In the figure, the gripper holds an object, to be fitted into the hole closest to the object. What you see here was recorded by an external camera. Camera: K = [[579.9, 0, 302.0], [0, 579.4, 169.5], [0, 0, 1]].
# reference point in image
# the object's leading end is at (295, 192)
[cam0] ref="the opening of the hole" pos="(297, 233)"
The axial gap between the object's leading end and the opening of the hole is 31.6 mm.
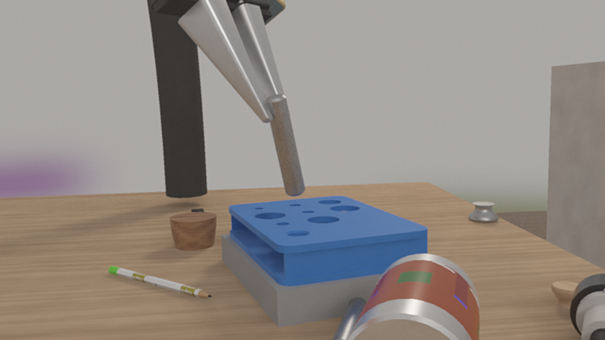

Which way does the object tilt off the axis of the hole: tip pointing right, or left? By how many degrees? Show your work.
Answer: Tip at (295, 192)
50 mm back along its center line: (282, 132)
If it were straight, that would be at (294, 127)
The difference has a component of 11.5 px left
At about 1.35 px/mm, that's 11.5 / 1.35 = 8.5 mm
Its back end leans asin(8.5 / 50) = 10° that way, so its tip points right
=> 10 degrees right
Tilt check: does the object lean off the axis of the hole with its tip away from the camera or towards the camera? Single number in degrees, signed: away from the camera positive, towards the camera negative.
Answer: +15
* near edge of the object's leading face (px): (296, 196)
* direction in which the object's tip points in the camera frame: [0.19, 0.91, 0.38]
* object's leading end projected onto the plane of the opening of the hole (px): (297, 233)
